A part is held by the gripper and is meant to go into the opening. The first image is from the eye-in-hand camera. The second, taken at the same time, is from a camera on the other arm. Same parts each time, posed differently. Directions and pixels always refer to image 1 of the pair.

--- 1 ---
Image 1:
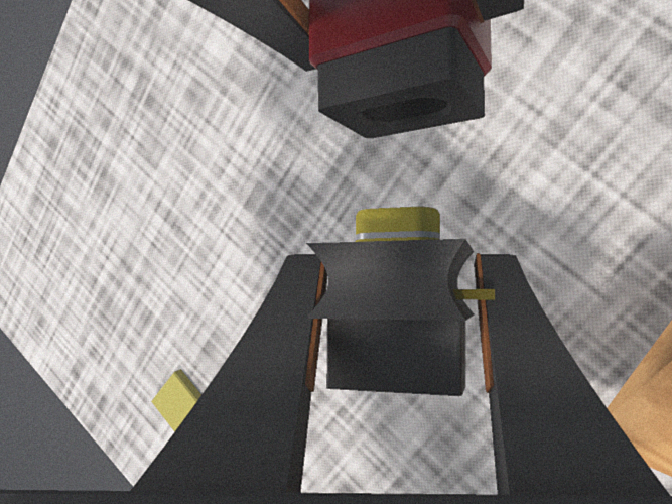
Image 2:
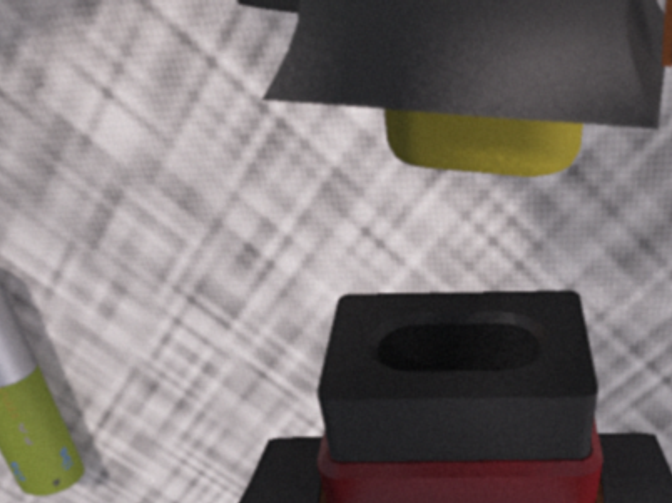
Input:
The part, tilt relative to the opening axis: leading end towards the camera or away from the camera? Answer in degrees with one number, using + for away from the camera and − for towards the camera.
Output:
1.9
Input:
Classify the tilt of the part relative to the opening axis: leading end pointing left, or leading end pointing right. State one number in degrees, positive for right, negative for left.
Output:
1.0
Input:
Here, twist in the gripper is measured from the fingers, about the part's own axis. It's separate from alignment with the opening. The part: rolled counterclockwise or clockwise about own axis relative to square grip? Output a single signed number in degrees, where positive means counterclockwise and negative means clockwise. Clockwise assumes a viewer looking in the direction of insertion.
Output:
12.2
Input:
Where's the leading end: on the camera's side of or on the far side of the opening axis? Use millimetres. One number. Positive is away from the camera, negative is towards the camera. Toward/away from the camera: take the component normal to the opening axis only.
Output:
2.9
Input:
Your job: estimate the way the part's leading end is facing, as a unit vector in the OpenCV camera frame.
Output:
[0.00, -1.00, 0.05]
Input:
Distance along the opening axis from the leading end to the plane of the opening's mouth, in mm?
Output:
18.5 mm

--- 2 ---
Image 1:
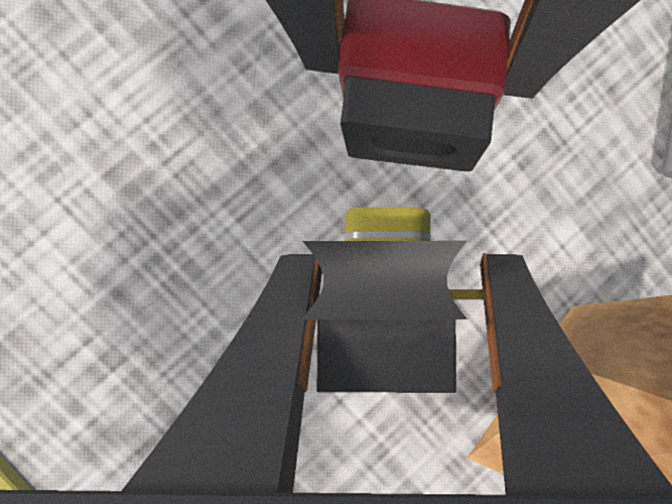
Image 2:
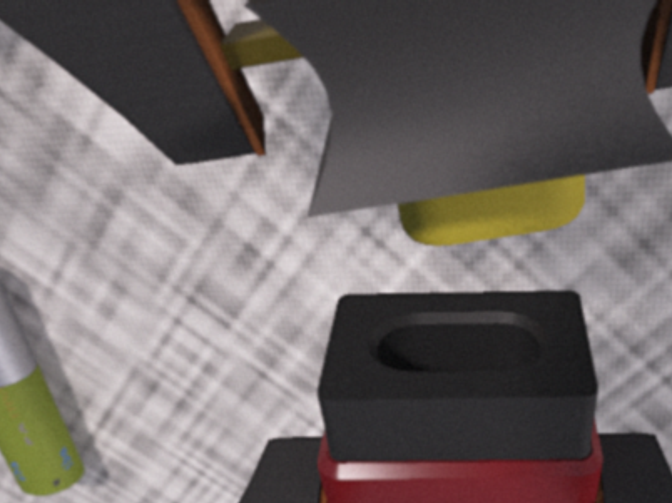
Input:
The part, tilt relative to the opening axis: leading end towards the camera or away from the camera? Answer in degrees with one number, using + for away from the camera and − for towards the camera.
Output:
-1.2
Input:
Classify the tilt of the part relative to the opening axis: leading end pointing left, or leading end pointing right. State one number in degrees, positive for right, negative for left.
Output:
-6.3
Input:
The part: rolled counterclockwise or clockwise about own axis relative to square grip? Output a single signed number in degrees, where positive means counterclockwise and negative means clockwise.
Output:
0.0
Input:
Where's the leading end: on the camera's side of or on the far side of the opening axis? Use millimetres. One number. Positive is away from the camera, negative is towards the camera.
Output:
0.9
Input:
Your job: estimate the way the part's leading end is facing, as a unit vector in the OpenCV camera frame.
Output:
[0.00, -1.00, 0.05]
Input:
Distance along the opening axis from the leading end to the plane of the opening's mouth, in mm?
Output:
12.9 mm

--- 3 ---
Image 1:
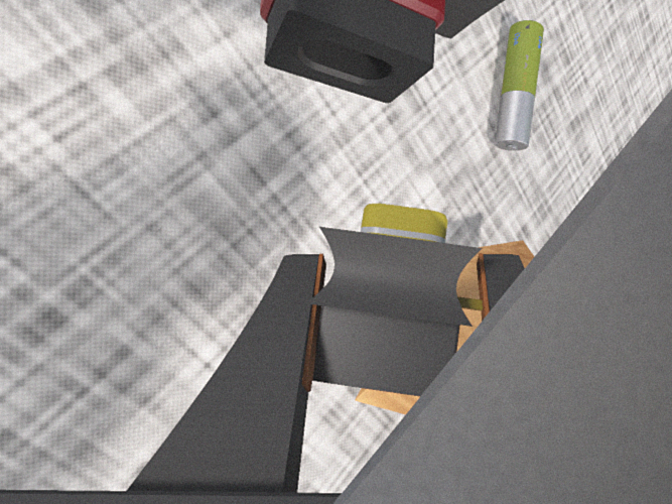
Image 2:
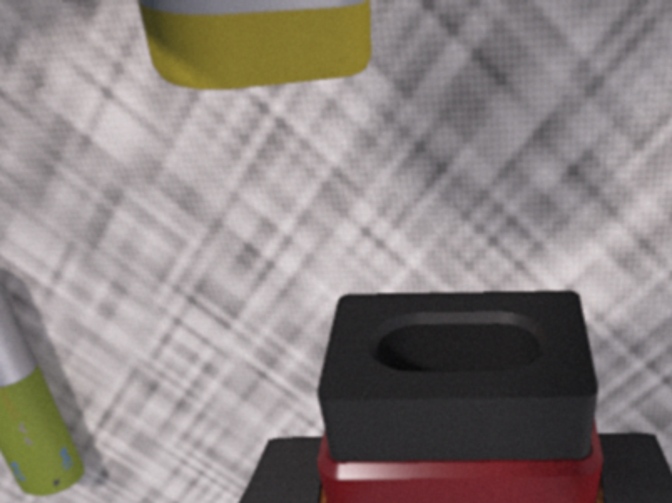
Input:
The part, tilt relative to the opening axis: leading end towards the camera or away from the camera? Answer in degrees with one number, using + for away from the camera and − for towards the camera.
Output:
1.3
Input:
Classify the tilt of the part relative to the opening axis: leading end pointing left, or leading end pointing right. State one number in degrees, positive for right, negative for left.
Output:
4.8
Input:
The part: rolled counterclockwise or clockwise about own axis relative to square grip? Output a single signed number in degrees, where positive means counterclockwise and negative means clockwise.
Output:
-0.2
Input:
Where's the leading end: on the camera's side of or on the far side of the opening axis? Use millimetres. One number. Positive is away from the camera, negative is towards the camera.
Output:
5.8
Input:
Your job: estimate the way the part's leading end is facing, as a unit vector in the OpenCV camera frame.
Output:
[0.14, -0.99, 0.10]
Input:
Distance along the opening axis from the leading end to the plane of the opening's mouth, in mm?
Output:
26.0 mm
